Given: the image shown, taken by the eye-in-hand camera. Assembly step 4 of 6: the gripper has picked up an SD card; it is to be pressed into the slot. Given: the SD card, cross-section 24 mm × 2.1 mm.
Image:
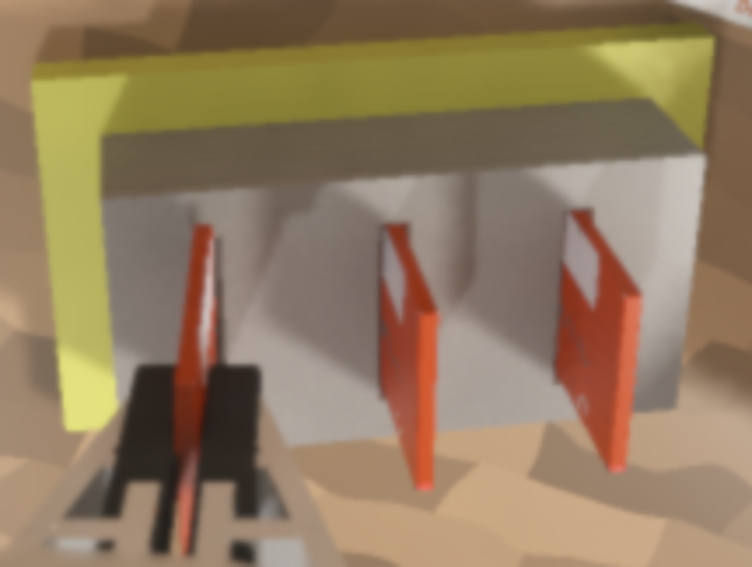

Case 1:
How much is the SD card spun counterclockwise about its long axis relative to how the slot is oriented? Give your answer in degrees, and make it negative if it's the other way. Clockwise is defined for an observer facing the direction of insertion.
-1

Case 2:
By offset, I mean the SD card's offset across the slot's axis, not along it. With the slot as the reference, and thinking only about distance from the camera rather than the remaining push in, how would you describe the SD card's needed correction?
Further from the camera

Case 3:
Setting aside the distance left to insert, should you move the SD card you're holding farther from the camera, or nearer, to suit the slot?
Farther

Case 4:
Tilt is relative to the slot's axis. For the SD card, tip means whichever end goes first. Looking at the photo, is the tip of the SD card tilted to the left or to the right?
To the right.
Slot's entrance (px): (209, 328)
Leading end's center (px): (205, 310)
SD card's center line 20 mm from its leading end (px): (196, 410)
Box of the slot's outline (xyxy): [193, 239, 223, 412]
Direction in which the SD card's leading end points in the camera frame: [0.00, -0.41, 0.91]
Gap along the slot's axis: 1.4 mm
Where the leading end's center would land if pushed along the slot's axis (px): (205, 303)
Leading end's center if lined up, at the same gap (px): (209, 335)
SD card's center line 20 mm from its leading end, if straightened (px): (219, 408)
